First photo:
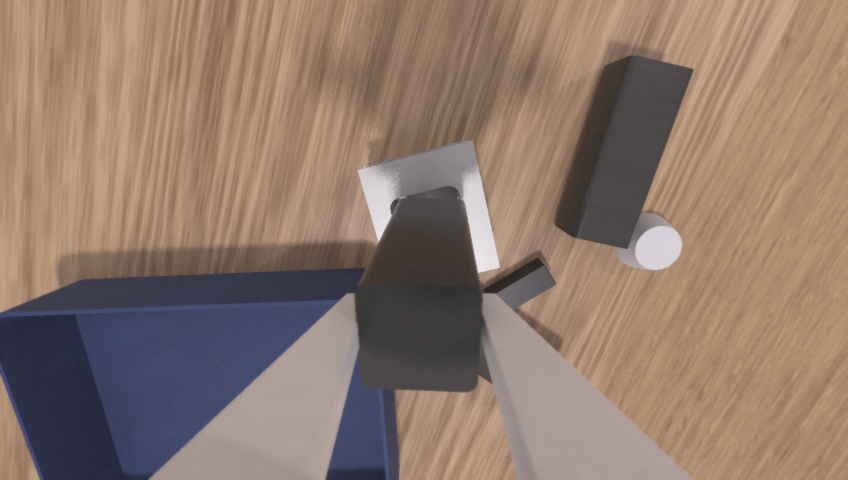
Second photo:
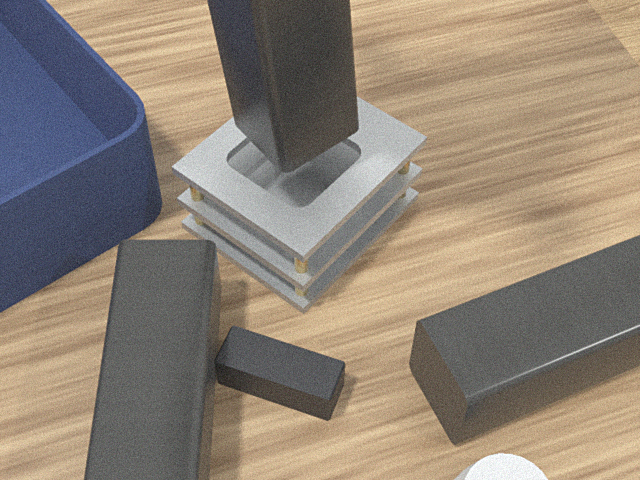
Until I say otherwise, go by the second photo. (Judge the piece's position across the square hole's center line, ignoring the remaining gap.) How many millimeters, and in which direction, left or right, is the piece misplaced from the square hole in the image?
0.9 mm, right
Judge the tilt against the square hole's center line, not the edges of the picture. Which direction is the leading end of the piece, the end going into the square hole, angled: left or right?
right
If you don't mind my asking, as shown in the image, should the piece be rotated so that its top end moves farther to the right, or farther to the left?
Its top end should move 5° farther to the right.
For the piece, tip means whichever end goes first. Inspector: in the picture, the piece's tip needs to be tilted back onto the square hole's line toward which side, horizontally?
Left
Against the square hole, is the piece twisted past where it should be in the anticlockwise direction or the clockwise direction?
clockwise
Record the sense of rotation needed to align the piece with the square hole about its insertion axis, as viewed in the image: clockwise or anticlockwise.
anticlockwise
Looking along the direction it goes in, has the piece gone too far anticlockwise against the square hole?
No
